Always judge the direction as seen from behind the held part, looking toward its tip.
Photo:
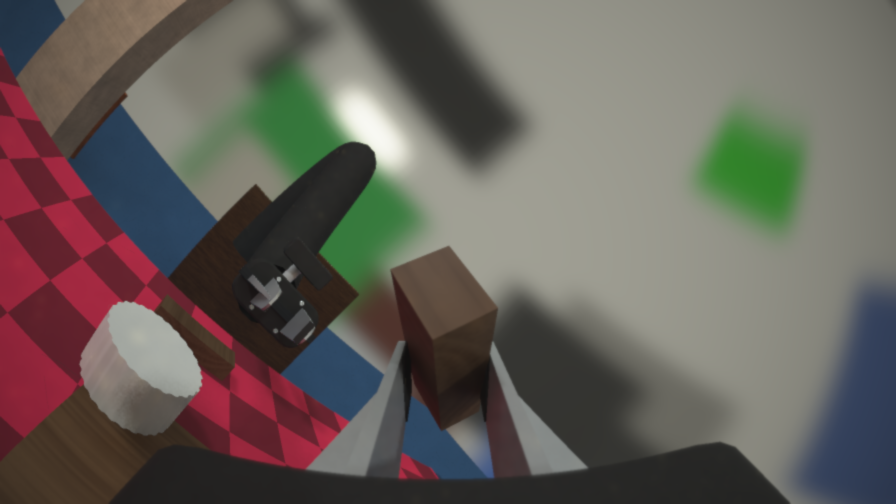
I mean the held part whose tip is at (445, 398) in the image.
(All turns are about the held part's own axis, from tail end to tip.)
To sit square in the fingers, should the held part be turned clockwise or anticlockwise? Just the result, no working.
Clockwise
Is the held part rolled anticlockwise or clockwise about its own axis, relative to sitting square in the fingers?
Anticlockwise
